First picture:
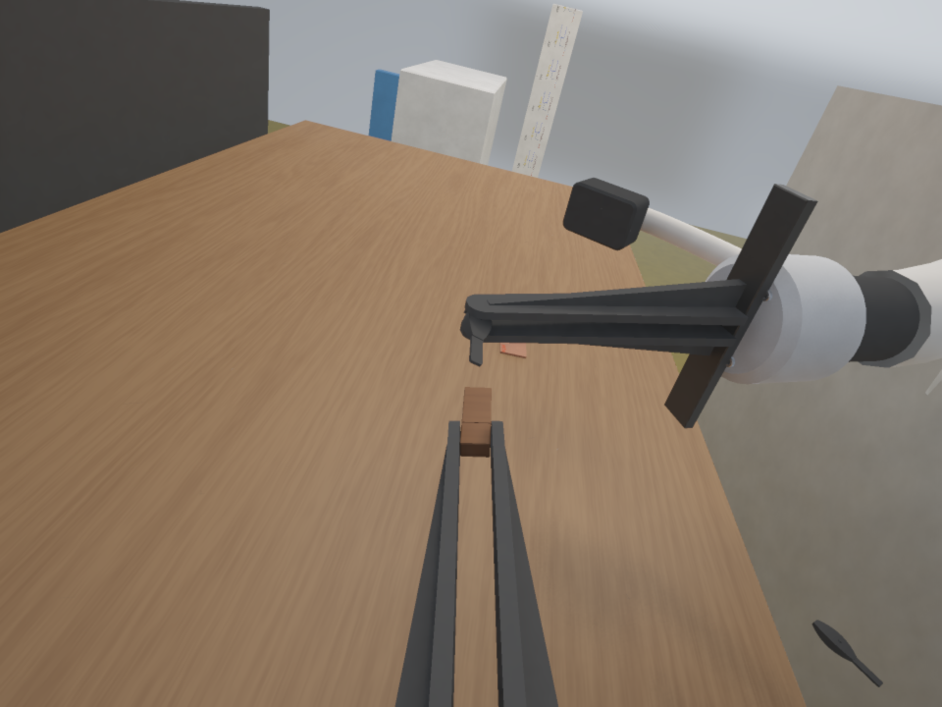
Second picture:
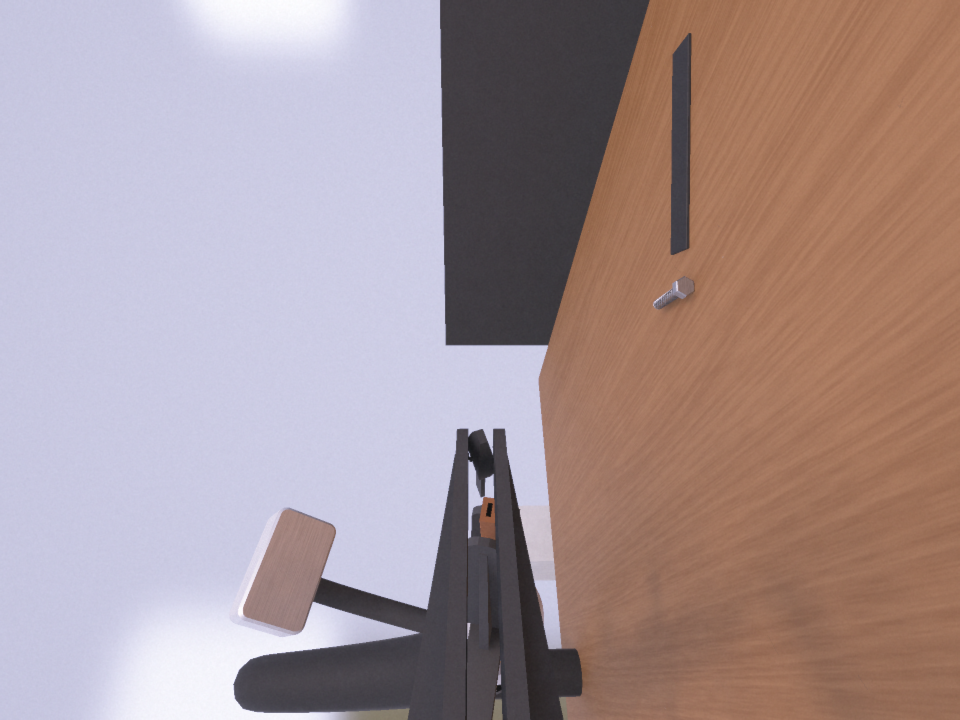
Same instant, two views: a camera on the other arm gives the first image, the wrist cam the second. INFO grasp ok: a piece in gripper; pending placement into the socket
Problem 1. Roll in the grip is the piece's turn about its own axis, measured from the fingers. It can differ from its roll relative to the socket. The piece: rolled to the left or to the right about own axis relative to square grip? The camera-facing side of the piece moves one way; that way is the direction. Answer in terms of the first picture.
right
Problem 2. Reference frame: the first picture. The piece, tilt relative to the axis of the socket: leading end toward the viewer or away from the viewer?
toward
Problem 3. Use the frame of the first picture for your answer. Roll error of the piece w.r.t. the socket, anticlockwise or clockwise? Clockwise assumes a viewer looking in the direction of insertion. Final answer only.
anticlockwise
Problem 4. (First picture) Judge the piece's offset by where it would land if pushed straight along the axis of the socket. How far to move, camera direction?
2.8 mm away from the camera.
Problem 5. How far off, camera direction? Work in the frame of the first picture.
2.8 mm too close to the camera.
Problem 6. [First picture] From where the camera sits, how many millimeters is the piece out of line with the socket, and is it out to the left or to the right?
1.2 mm, to the left
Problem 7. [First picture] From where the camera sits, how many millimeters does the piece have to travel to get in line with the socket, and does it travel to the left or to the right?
1.2 mm, to the right
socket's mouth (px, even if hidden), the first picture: (477, 394)
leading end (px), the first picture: (475, 363)
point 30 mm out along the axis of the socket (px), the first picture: (480, 339)
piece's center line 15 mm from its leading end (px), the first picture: (476, 338)
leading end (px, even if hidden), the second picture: (480, 491)
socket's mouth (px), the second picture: (489, 509)
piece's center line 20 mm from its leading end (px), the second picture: (480, 464)
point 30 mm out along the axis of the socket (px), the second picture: (487, 472)
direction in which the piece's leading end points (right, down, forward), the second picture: [-0.01, 0.58, 0.82]
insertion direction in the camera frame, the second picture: [0.03, 0.57, 0.82]
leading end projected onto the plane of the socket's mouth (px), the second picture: (481, 505)
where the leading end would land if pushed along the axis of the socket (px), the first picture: (474, 386)
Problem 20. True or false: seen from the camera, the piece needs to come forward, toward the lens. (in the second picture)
True
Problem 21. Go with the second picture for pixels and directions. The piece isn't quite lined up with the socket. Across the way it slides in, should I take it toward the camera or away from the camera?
toward
